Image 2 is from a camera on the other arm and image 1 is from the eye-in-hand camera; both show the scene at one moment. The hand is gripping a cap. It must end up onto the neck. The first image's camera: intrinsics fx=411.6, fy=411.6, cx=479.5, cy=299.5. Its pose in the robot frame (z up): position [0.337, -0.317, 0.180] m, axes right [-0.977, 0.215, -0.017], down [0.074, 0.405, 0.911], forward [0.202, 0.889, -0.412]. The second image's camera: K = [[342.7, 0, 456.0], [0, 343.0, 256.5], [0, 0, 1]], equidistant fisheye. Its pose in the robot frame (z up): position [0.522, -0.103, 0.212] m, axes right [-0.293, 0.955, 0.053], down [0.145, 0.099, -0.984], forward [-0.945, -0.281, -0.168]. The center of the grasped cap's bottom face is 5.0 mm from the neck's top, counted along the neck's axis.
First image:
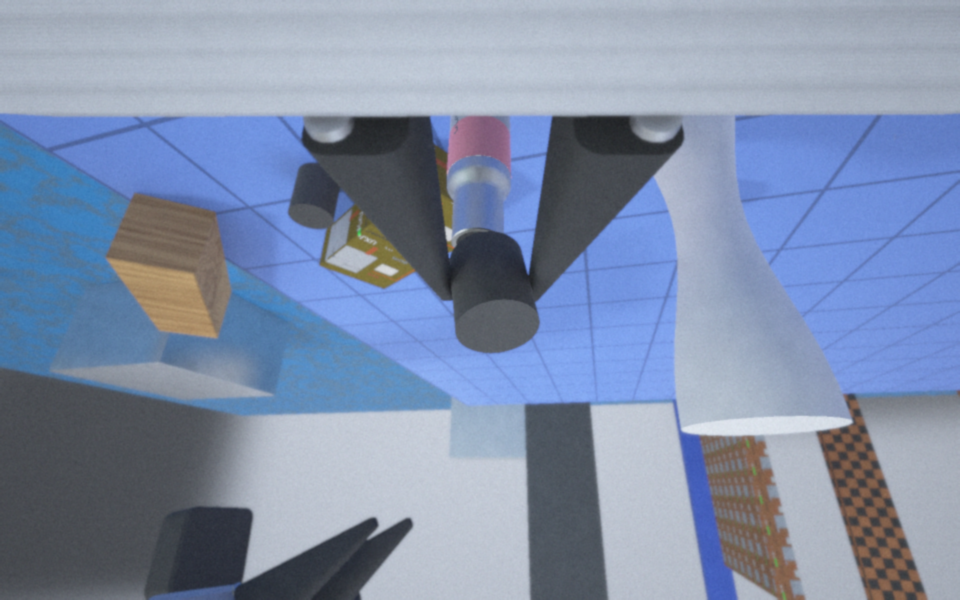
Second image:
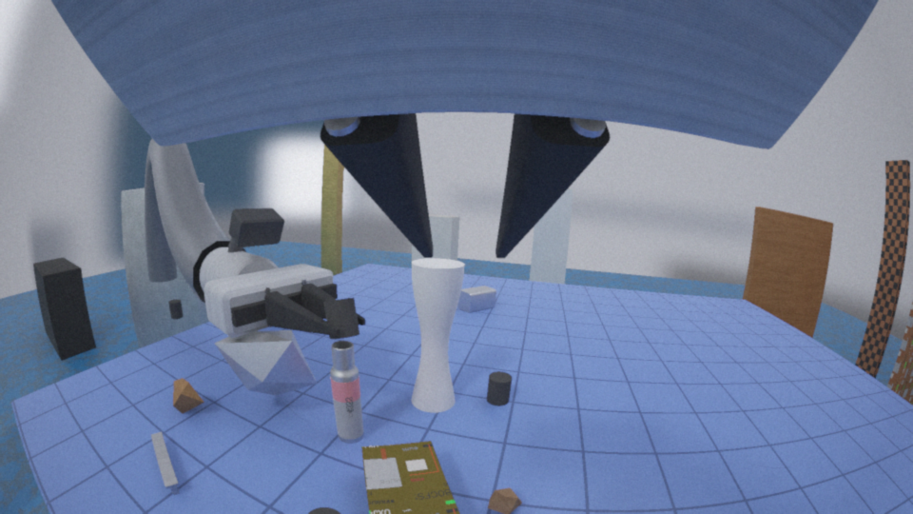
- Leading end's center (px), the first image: [485, 259]
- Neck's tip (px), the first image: [477, 243]
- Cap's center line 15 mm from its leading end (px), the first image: [492, 300]
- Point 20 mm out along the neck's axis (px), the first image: [476, 310]
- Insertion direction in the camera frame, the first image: [0.02, -0.91, 0.41]
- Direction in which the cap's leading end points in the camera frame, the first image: [-0.10, -0.74, 0.67]
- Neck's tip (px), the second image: [342, 344]
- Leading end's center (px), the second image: [344, 336]
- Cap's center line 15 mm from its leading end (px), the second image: [341, 313]
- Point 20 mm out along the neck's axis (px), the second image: [340, 315]
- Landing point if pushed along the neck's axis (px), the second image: [345, 343]
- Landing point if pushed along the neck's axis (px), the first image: [486, 243]
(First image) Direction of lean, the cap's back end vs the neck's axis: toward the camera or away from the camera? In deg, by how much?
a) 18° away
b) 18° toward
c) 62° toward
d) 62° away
b
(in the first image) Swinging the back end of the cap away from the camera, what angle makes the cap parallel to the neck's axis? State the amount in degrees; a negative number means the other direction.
18
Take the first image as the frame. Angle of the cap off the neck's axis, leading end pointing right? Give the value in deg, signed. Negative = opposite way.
-7
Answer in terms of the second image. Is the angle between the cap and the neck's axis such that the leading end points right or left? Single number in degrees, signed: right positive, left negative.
6
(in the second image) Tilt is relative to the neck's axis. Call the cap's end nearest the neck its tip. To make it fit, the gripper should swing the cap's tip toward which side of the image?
Left
